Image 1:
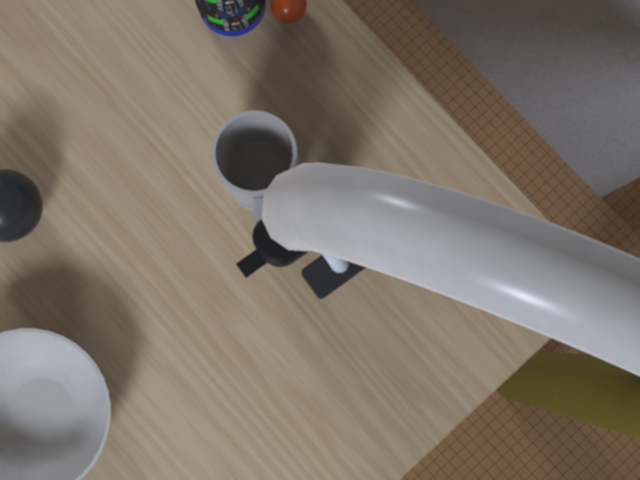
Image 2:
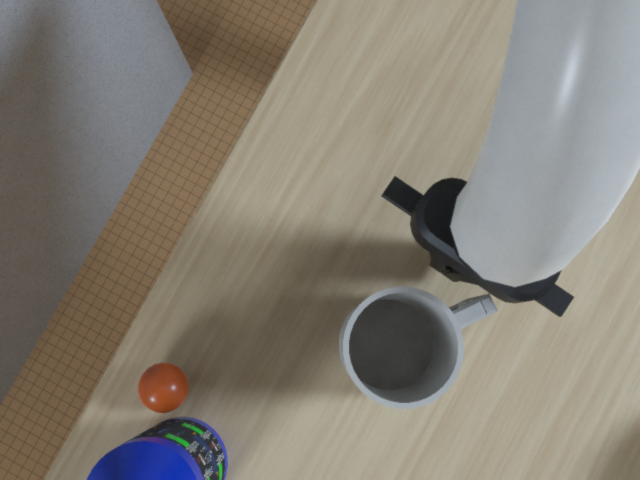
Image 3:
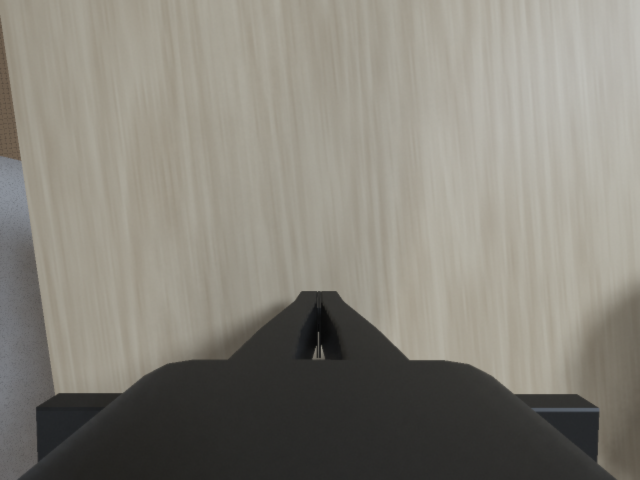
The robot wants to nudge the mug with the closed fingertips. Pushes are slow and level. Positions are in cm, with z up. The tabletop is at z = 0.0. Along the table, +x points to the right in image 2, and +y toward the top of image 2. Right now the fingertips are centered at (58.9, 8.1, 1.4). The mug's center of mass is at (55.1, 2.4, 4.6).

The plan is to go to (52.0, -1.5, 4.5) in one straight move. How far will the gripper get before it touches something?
About 0.9 cm
